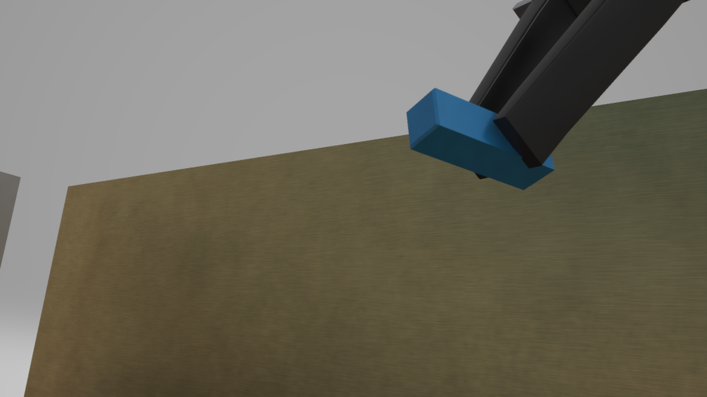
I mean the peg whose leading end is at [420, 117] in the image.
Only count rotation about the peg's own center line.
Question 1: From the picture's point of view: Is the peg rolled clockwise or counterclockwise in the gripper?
Counterclockwise

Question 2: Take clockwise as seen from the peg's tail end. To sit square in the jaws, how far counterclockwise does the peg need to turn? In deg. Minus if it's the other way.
20

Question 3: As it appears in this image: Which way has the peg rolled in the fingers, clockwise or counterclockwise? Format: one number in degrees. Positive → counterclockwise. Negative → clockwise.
20
